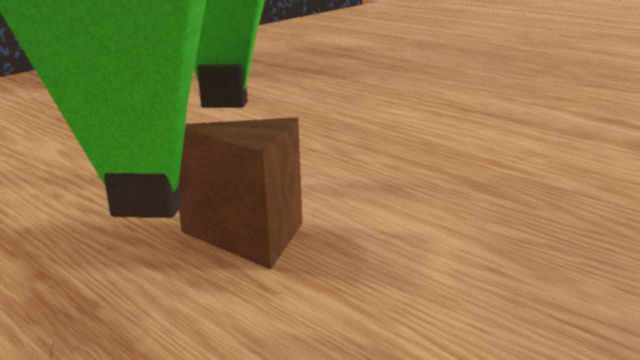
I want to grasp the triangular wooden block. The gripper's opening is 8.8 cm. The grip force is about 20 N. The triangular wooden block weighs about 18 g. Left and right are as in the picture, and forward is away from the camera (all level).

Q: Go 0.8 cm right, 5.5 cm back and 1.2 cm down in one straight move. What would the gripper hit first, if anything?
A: The triangular wooden block
